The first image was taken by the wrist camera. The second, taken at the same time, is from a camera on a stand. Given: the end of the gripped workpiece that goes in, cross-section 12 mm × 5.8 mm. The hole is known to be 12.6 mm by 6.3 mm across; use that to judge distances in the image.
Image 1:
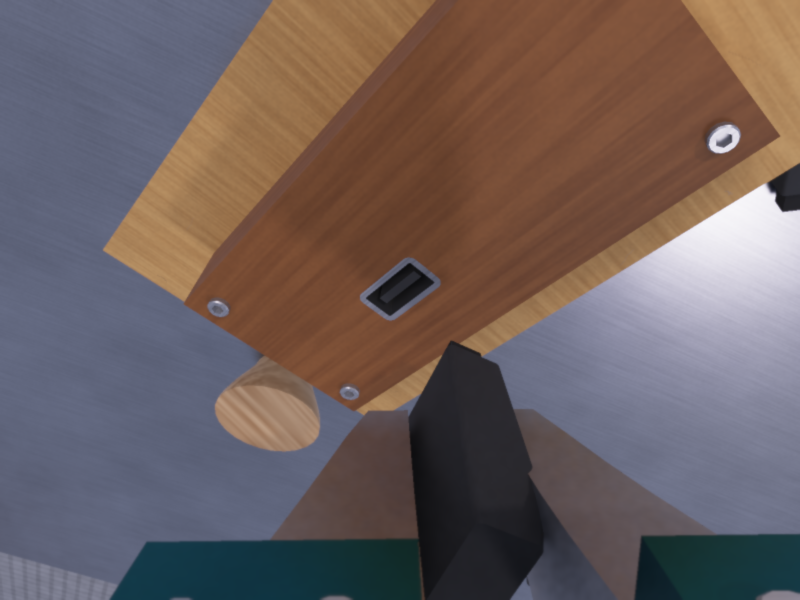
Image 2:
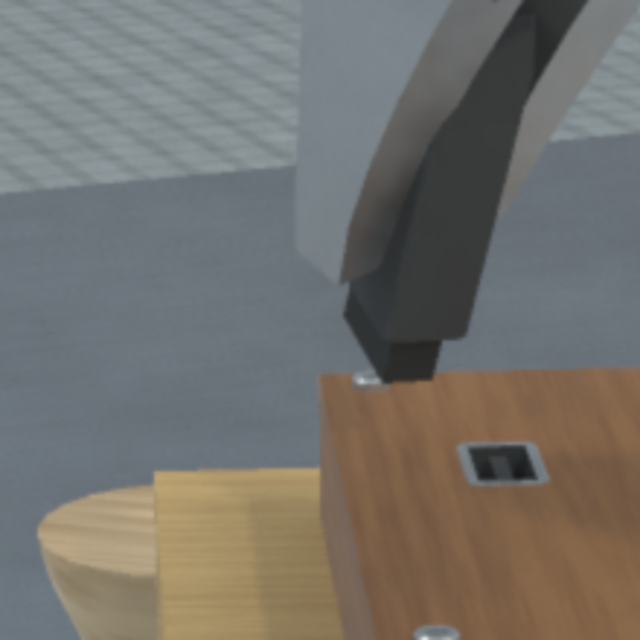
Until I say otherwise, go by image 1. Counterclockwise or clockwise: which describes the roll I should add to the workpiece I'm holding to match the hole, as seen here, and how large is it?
Clockwise, 18°.
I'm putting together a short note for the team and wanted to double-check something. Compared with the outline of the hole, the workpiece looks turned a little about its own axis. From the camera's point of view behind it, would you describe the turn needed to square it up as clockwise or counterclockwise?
Clockwise
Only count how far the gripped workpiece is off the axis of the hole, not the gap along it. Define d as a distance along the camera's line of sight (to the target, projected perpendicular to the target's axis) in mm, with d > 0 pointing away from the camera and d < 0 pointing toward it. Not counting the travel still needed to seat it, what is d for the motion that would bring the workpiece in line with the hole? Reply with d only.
-6.3
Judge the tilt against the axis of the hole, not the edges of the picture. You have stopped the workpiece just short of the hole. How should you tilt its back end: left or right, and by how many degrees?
Left, 4°
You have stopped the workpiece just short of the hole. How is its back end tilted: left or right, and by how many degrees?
Right, 4°
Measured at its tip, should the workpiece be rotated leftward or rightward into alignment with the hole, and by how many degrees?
Rightward, 4°
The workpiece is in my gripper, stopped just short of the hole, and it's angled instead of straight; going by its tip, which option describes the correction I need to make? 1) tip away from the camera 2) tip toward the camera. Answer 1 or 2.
2
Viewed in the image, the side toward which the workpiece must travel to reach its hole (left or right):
Left
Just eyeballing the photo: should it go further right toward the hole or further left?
It should go further left.
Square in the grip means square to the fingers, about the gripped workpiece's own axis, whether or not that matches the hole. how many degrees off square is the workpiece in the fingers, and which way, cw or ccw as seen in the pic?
25° cw
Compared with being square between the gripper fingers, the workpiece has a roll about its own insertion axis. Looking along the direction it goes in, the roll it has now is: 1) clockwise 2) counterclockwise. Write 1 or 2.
1
